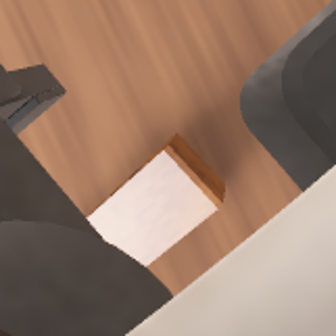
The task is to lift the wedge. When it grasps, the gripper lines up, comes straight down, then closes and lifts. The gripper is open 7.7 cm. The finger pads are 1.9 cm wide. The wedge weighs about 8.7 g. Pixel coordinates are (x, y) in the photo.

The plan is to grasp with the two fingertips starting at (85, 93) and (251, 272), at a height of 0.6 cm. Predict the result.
It's held firmly, and lifts cleanly.
